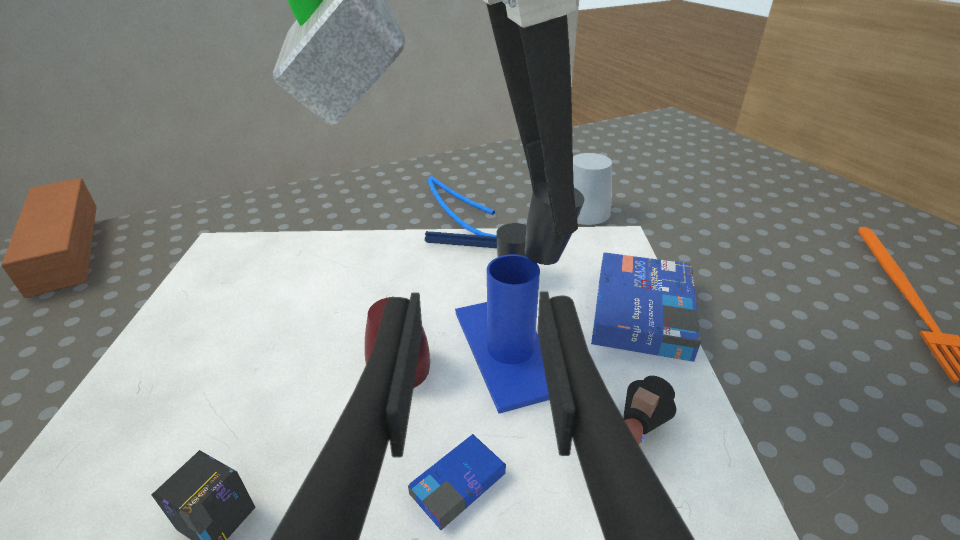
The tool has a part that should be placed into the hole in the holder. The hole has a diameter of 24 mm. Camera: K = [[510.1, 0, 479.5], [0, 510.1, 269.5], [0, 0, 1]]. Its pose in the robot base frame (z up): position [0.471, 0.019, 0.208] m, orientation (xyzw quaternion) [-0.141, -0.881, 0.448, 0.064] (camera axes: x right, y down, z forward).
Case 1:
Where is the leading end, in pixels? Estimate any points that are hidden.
(542, 253)
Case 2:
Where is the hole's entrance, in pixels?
(513, 269)
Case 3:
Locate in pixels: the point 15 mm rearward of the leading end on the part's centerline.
(548, 229)
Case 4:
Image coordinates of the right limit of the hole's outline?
(537, 270)
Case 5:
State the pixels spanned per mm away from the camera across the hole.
1.2
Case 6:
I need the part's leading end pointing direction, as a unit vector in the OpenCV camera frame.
[-0.15, 0.77, 0.62]
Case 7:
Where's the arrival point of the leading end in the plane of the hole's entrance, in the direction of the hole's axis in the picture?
(541, 257)
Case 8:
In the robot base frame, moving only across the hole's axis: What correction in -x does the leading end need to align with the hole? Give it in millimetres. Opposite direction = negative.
-17.7
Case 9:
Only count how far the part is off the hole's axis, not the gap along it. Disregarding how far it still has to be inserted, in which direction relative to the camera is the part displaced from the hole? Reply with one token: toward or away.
away
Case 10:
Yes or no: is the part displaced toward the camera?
No
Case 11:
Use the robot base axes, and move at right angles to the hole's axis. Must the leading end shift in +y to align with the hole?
Yes
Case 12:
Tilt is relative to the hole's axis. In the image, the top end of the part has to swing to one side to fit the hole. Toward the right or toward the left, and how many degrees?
Toward the left, 9.3°
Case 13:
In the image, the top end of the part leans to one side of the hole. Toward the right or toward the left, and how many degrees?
Toward the right, 9.3°
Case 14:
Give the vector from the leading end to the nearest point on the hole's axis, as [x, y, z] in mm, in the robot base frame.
[17.7, 5.3, 0.0]
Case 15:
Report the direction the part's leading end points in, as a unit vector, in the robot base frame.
[0.14, -0.09, -0.99]
